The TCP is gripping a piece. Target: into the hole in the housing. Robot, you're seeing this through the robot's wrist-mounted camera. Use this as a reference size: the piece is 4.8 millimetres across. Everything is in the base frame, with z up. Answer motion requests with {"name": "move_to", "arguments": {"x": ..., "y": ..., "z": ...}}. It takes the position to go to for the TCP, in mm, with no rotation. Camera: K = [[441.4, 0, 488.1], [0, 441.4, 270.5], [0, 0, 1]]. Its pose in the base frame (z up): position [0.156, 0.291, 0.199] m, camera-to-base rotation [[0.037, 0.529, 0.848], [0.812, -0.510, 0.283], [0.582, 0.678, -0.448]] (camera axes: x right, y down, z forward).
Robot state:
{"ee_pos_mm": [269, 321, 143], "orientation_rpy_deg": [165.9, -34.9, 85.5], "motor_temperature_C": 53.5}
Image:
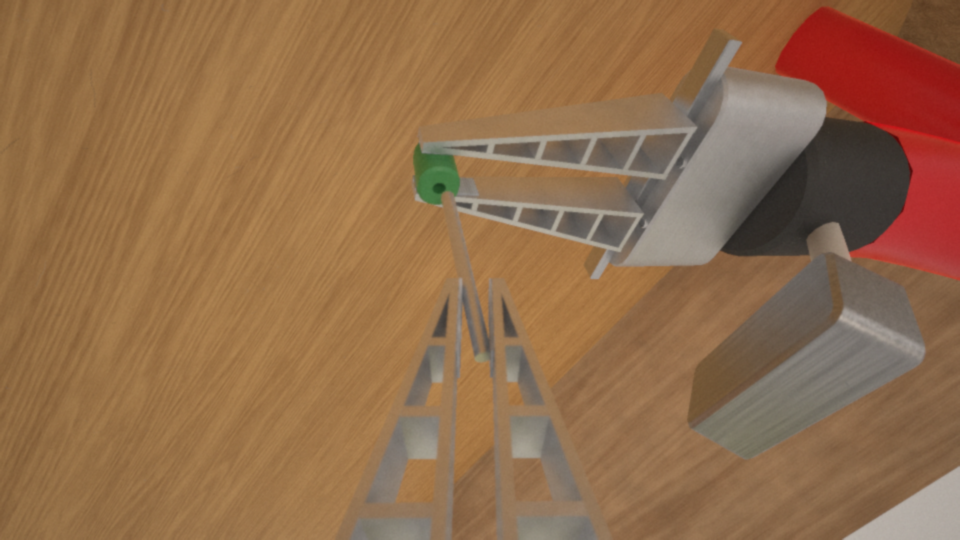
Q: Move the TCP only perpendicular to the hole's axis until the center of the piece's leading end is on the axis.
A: {"name": "move_to", "arguments": {"x": 271, "y": 319, "z": 142}}
